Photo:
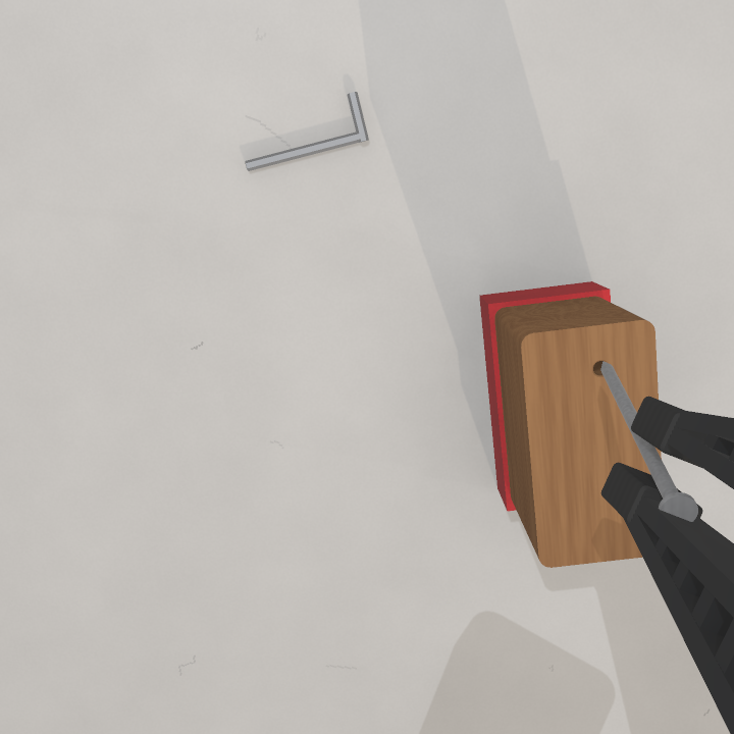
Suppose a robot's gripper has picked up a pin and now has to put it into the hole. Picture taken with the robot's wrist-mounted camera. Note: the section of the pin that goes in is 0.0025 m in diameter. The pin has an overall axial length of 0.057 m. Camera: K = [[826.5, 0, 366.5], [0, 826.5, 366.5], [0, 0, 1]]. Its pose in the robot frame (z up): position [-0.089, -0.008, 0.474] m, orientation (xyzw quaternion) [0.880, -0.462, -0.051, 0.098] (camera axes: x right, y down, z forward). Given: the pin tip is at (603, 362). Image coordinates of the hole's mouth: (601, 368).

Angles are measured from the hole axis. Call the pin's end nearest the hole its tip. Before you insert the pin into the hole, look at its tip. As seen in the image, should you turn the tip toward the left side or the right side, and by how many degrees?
The left side, 4 degrees

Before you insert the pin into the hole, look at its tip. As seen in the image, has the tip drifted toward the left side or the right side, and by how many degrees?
The right side, 4 degrees

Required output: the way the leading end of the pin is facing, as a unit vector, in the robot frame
[0.19, 0.05, -0.98]

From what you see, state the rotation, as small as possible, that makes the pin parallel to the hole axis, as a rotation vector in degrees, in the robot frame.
[-3, 11, 0]

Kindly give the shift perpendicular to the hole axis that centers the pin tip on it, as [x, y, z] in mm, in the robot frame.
[-1.7, -6.2, 0.0]

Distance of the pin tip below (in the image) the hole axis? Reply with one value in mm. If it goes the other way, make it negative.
-5

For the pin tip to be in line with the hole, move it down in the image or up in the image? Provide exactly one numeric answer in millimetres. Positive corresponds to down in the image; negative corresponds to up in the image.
5

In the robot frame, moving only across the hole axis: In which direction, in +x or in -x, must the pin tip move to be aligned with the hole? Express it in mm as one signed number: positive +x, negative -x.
-2

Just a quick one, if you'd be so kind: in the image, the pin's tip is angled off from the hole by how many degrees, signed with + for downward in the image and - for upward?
-11°

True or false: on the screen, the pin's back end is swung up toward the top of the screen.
False

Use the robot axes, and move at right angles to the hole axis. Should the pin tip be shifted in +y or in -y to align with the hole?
-y

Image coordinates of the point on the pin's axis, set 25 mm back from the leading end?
(630, 414)

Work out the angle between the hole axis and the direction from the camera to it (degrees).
20

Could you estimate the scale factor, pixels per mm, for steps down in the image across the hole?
4.2

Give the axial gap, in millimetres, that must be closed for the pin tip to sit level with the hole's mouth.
15 mm

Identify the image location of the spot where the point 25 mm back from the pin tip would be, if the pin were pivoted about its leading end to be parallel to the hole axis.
(641, 391)

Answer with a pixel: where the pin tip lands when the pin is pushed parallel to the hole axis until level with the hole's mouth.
(584, 347)

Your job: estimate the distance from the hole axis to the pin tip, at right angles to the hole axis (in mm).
6
